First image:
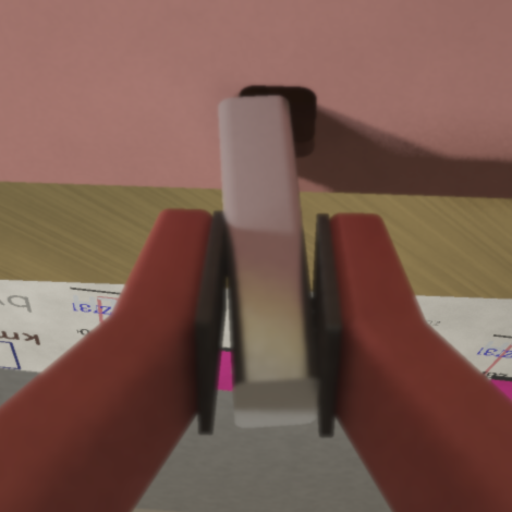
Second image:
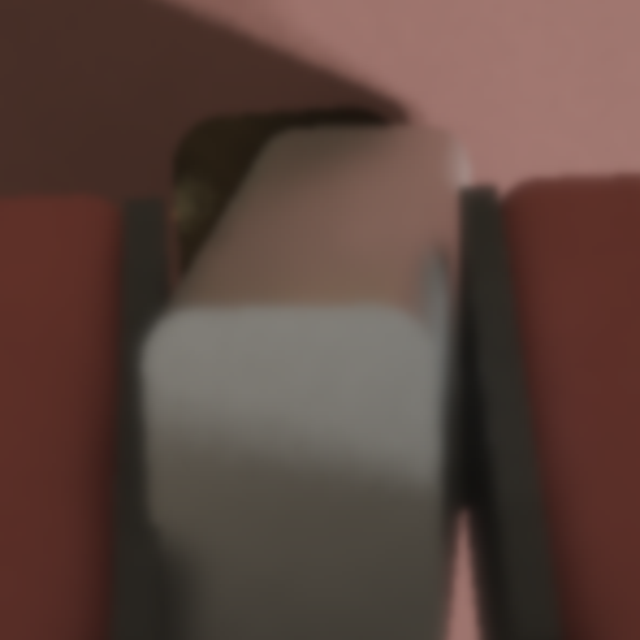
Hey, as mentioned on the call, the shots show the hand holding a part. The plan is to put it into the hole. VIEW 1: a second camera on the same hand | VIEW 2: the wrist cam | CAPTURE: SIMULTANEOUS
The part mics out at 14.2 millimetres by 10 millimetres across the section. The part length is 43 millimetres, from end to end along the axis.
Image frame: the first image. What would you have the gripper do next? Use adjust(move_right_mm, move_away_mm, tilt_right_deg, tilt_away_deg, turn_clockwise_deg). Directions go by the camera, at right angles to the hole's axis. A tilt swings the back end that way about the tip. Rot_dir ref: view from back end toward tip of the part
adjust(3.4, 0.0, -7, 1, -1)
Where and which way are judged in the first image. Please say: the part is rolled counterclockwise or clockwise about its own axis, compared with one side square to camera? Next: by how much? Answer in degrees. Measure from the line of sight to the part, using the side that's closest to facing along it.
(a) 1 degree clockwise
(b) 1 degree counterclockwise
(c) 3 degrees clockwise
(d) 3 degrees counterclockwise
c
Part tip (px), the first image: (253, 131)
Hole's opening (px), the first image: (277, 123)
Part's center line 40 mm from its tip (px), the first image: (274, 384)
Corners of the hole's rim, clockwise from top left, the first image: (237, 84), (317, 86), (313, 158), (242, 155)
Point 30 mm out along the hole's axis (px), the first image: (267, 300)
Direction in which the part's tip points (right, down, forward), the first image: [-0.08, -0.84, 0.53]
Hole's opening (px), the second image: (295, 267)
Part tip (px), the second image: (368, 273)
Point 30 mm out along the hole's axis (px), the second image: (326, 403)
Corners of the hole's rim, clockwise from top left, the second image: (169, 118), (400, 102), (420, 415), (191, 430)
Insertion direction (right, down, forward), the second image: [0.02, -0.09, 1.00]
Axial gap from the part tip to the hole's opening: 1.9 mm
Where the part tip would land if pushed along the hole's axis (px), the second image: (365, 266)
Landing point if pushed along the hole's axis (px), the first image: (254, 121)
